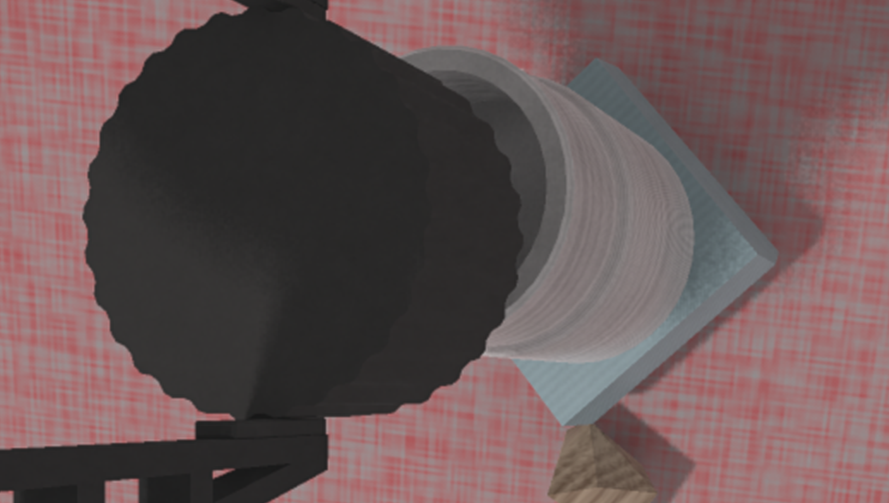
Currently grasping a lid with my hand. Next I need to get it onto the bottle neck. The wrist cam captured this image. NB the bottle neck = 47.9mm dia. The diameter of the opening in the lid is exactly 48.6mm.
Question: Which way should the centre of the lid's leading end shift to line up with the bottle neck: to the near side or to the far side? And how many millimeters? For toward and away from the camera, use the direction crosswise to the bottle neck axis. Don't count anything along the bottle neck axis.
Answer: 0 mm
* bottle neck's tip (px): [434, 192]
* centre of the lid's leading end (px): [362, 240]
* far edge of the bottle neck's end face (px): [317, 159]

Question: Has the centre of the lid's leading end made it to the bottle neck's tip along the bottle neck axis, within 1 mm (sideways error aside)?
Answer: no
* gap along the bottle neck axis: 15 mm
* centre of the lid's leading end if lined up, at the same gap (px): [381, 173]
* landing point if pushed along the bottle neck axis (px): [417, 253]
